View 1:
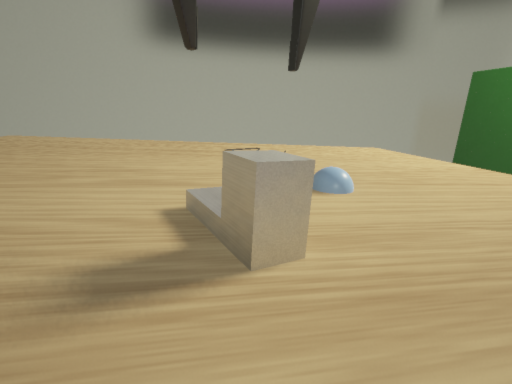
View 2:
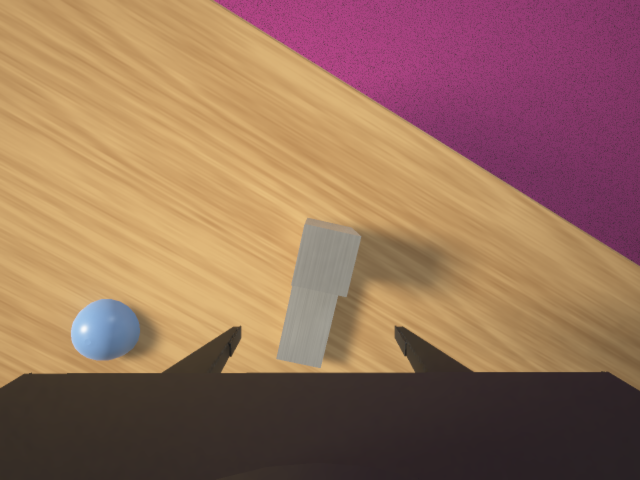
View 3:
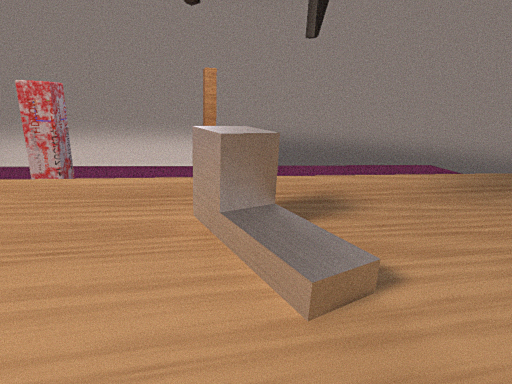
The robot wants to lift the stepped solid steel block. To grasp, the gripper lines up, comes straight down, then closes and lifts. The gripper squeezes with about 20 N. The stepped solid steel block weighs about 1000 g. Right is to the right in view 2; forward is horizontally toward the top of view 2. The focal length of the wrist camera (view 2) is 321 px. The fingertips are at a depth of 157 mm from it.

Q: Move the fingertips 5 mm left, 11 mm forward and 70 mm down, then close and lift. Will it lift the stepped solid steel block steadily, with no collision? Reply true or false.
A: true

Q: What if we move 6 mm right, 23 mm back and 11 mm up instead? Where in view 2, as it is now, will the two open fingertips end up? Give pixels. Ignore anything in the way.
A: (250, 388) and (410, 387)
